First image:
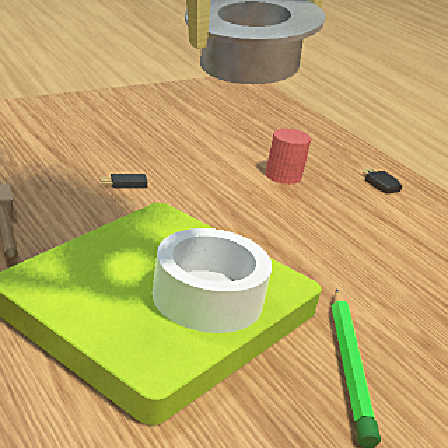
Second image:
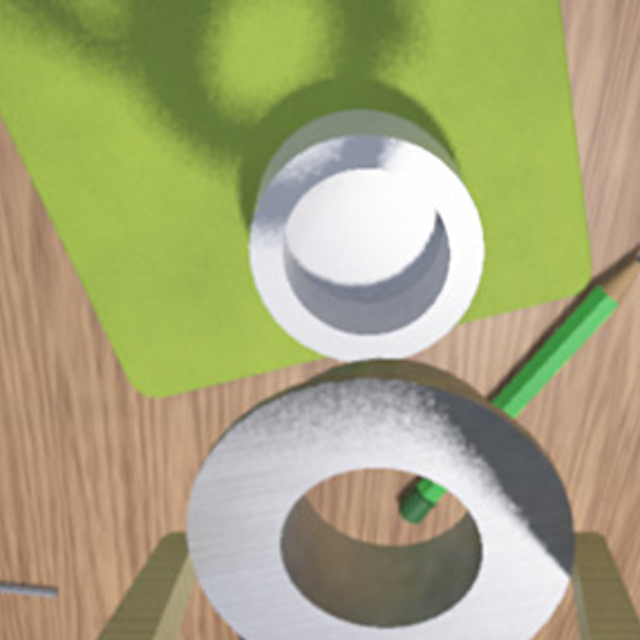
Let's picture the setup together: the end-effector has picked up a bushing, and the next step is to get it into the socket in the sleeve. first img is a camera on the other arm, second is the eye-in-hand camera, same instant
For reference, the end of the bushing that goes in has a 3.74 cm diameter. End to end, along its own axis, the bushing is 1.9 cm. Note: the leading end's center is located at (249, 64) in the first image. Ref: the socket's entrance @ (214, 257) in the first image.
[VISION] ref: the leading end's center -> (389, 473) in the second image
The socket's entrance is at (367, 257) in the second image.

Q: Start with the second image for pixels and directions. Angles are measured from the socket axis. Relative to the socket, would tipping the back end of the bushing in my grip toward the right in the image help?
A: Yes
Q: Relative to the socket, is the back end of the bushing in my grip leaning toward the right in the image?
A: No
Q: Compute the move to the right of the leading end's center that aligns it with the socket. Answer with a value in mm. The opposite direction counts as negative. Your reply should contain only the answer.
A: 0.0
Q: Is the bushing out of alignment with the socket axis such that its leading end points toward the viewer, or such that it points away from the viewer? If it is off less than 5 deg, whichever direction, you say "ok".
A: ok
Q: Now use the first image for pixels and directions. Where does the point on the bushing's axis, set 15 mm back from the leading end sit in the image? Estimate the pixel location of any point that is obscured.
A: (253, 24)
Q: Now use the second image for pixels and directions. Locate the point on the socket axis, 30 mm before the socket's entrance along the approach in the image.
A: (373, 311)
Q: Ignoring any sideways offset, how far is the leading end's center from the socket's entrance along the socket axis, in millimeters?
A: 88.7 mm
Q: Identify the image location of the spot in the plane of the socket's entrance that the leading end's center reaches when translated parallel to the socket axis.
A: (367, 257)
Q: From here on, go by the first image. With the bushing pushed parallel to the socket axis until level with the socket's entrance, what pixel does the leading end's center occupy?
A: (214, 258)
